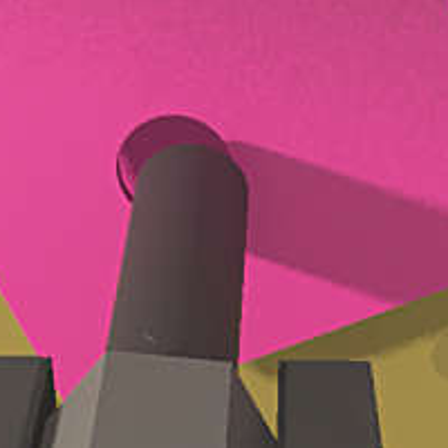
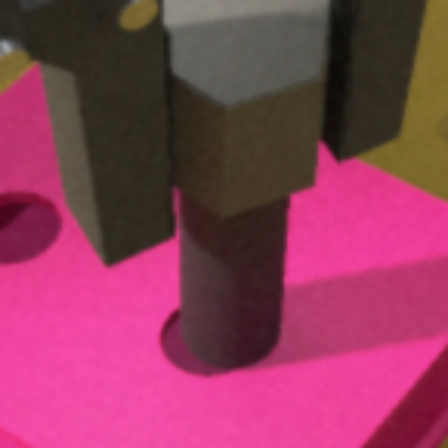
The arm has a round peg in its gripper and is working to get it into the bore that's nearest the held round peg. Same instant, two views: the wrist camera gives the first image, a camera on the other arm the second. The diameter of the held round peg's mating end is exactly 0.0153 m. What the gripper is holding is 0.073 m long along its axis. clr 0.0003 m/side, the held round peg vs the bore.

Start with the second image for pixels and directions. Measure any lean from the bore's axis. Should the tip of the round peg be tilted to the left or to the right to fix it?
The tip should be tilted to the right.
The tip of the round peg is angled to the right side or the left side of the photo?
It is angled to the left side.
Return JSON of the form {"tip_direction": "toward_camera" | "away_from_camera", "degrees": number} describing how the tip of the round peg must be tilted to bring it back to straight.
{"tip_direction": "toward_camera", "degrees": 9}
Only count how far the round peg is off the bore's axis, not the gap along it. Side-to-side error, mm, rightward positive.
3.1 mm
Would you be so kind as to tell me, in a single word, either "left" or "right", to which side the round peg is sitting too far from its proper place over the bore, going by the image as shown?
right
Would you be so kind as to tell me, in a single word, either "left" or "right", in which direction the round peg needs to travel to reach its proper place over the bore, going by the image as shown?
left
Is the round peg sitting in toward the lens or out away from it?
in
